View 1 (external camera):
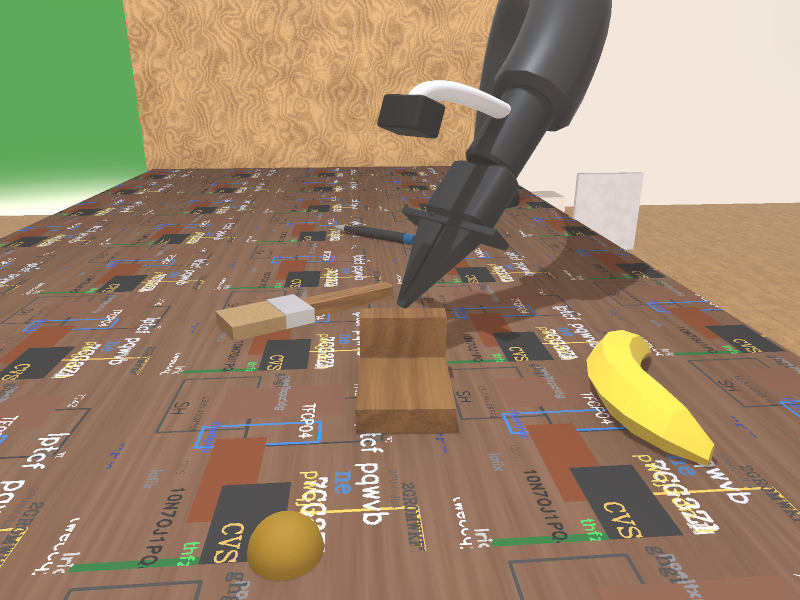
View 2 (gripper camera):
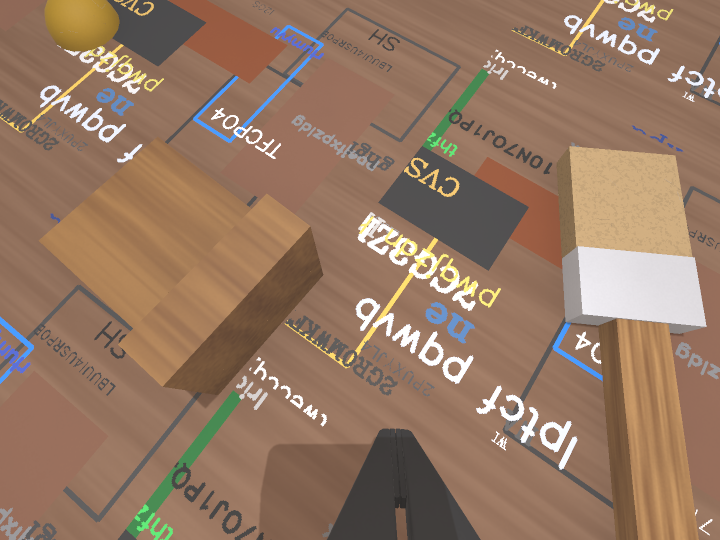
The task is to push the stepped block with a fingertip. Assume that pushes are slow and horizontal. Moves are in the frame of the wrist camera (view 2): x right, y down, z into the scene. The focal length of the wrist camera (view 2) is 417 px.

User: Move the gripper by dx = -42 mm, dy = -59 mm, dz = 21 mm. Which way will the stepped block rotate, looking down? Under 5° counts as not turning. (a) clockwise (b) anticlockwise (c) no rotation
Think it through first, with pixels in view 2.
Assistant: The push goes from [394, 433] to [266, 236].
In view 2, it goes mostly up.
The center of mass is at [197, 267]. Projected to the push's height, it's at [185, 256].
The push's line passes right of the center of mass.
Pushing up, right of the center of mass, turns it counterclockwise.
Answer: b
